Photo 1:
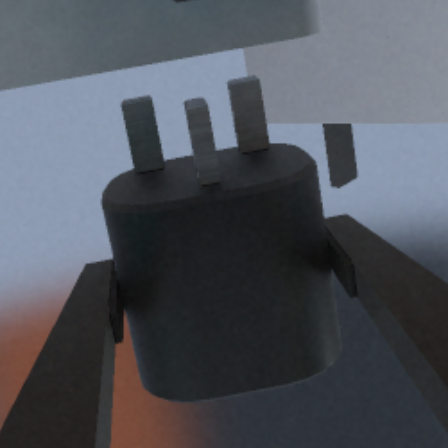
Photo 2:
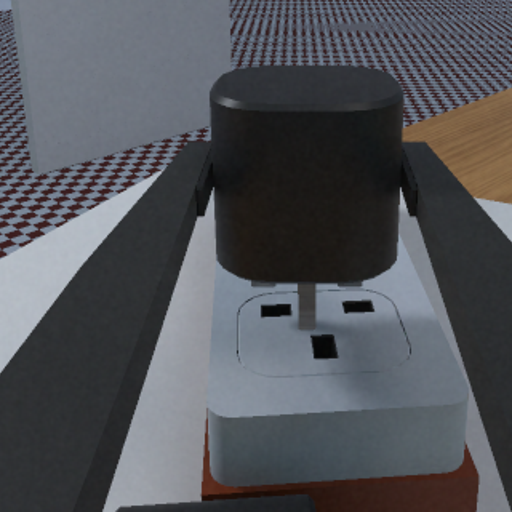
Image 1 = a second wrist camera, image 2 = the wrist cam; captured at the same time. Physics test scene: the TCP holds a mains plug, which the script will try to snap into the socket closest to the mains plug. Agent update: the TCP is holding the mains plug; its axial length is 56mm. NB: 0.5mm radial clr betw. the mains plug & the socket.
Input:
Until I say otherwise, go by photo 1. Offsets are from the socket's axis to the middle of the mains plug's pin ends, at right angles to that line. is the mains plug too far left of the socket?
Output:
no
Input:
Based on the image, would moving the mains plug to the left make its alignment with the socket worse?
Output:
No
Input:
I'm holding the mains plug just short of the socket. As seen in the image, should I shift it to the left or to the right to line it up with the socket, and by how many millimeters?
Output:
To the left, 3.7 mm
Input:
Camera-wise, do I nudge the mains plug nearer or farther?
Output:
farther
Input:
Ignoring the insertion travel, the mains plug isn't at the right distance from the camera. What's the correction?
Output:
Move it farther from the camera.
